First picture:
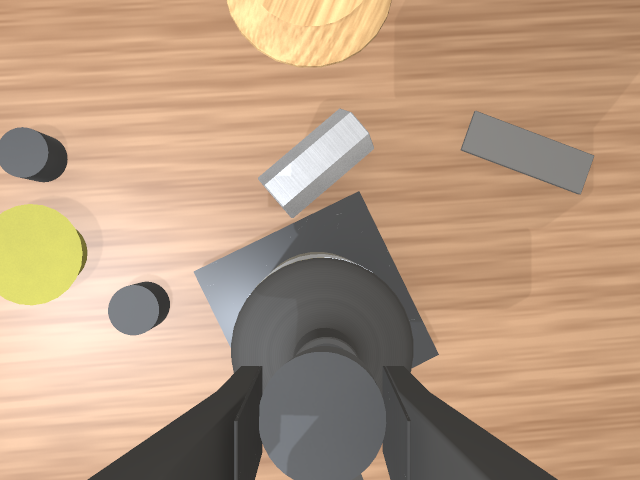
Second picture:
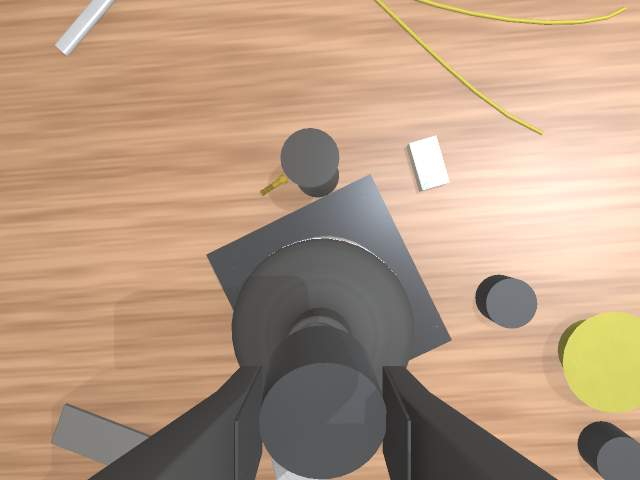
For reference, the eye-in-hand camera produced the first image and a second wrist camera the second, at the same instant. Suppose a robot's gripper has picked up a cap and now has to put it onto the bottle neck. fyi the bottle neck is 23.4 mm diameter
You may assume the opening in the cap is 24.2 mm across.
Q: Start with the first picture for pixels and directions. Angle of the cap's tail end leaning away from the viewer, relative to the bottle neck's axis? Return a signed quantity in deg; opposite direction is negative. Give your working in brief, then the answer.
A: If it were straight, the cap would be seen about 20° from end-on
It's seen about 10° from end-on
Its tail end leans 20 - 10 = 10° toward the viewer, so its leading end points away from the viewer
Final answer: -10

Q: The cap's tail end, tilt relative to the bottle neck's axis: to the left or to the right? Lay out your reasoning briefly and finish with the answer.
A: Leading end at (325, 400)
20 mm back along its center line: (322, 416)
If it were straight, that would be at (329, 431)
The difference has a component of 5.0 px to the left
At about 4.34 px/mm, that's 5.0 / 4.34 = 1.2 mm
Its tail end leans asin(1.2 / 20) = 3° that way, so its leading end points to the right
Final answer: Left

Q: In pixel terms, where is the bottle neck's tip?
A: (326, 372)

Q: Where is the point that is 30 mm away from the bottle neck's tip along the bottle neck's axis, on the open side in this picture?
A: (331, 405)

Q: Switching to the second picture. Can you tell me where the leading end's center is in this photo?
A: (319, 375)

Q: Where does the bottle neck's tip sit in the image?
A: (318, 351)

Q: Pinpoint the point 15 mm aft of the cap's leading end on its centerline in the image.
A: (322, 406)

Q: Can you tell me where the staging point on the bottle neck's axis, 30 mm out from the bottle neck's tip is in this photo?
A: (313, 381)

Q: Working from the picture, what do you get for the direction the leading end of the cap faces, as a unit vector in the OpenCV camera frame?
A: [-0.04, -0.18, 0.98]

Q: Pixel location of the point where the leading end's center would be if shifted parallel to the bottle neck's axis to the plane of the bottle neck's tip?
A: (323, 350)

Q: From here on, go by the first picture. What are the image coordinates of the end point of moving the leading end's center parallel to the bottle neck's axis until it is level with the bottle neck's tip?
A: (322, 373)
